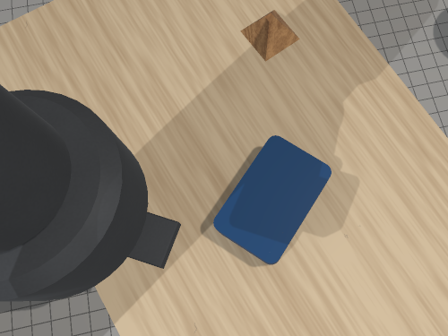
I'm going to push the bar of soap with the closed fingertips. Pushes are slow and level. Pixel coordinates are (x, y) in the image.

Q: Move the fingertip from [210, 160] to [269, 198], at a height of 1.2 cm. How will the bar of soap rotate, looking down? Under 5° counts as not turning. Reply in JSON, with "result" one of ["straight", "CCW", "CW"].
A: {"result": "straight"}
